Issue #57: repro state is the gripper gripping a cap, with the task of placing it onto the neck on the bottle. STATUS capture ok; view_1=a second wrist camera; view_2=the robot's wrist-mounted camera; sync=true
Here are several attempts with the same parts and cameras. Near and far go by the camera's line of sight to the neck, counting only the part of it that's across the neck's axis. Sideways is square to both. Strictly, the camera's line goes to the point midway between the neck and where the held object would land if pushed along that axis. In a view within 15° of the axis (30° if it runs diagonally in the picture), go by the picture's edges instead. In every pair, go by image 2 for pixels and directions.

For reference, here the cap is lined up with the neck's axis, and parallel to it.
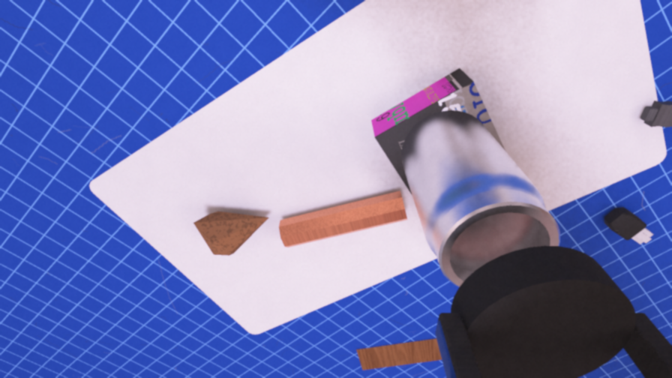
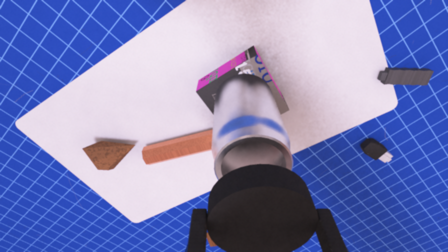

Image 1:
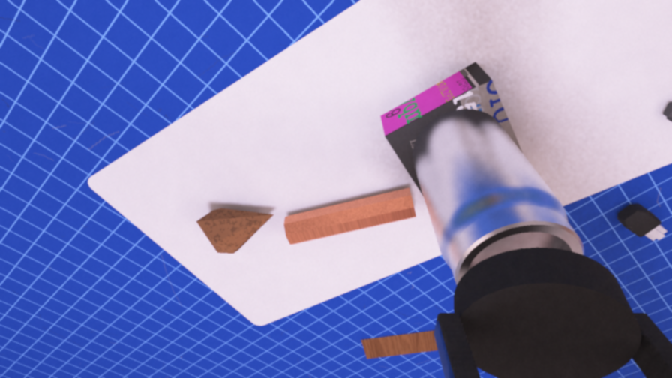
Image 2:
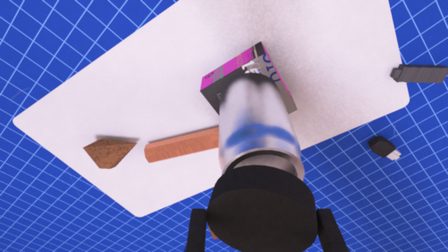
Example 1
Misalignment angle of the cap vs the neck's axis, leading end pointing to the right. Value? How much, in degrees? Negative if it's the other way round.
12.0
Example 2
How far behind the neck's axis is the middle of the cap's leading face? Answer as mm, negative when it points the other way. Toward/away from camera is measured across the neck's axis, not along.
-3.4
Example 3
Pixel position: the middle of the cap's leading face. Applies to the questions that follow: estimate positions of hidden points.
(262, 201)

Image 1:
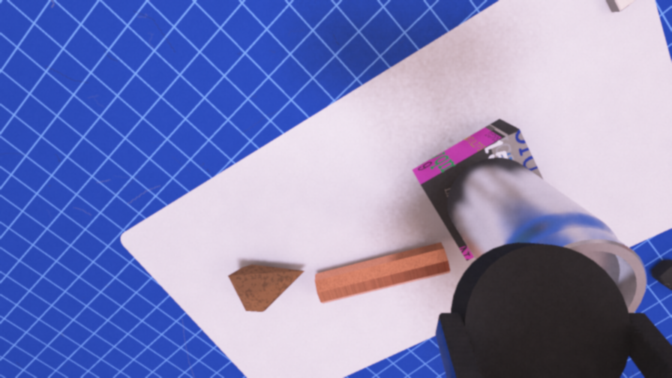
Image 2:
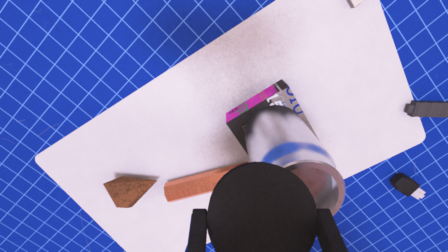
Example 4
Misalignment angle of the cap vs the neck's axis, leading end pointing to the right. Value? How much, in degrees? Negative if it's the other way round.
-9.2
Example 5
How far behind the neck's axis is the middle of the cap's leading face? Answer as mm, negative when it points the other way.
-9.5
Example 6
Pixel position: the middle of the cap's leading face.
(257, 211)

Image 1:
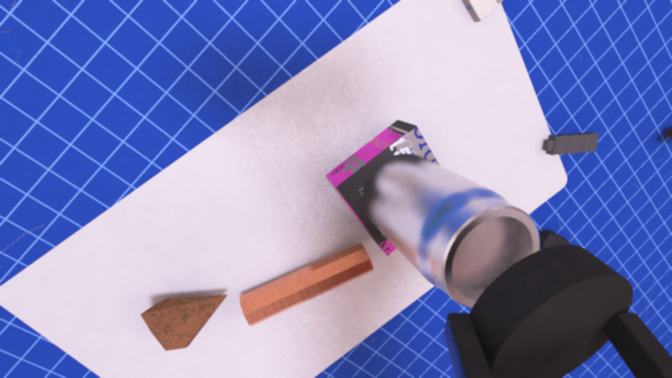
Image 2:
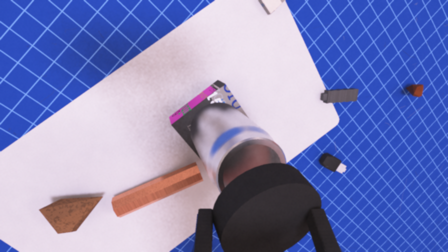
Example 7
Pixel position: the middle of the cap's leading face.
(260, 202)

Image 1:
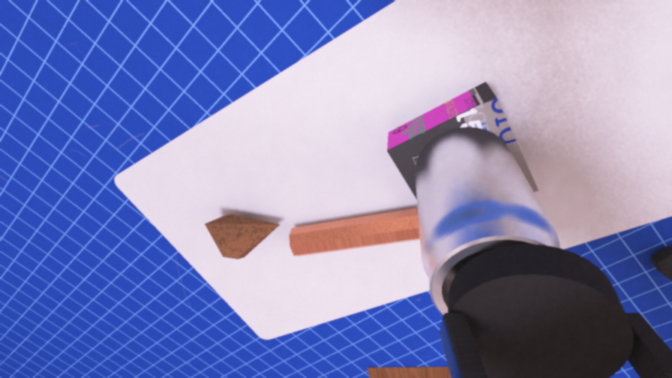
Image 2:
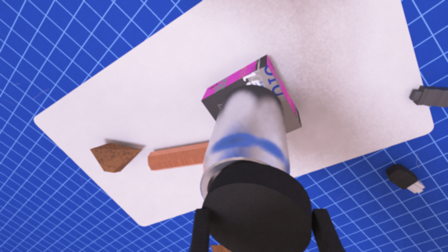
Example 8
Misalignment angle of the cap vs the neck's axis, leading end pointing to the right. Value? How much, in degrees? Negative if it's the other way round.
8.2
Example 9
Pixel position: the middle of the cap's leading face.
(258, 203)

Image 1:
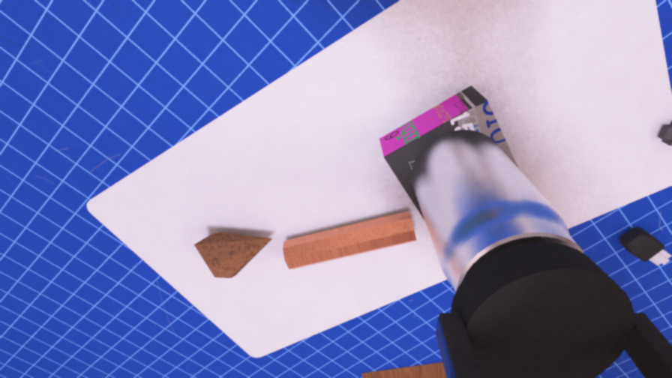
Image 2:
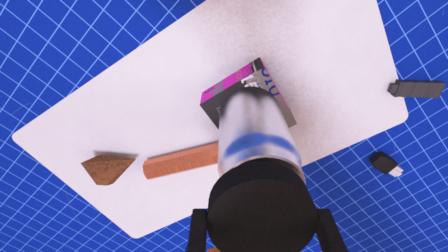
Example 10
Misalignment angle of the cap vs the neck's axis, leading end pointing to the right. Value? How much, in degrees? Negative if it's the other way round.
-1.0
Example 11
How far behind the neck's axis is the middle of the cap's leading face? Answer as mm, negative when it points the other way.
-2.9
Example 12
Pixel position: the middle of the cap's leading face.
(258, 203)
